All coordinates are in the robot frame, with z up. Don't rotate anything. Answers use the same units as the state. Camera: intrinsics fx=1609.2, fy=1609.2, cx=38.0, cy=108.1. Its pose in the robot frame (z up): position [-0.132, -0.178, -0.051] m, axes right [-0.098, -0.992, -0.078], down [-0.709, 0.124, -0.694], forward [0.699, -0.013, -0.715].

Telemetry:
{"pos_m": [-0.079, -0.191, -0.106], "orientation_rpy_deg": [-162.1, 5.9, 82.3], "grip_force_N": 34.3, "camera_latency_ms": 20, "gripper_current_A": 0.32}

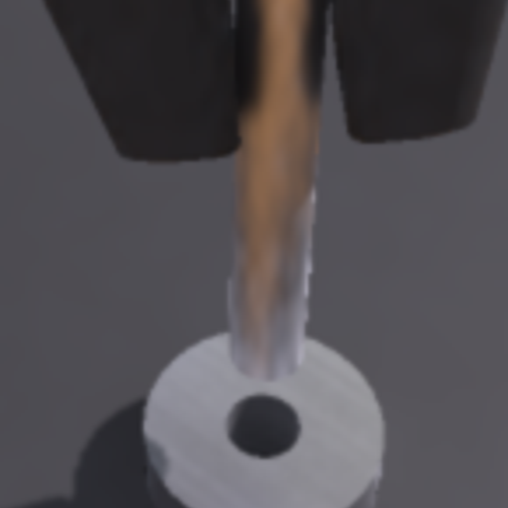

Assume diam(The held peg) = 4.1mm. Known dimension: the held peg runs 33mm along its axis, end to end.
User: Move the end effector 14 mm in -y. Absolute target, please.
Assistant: [-0.079, -0.205, -0.106]
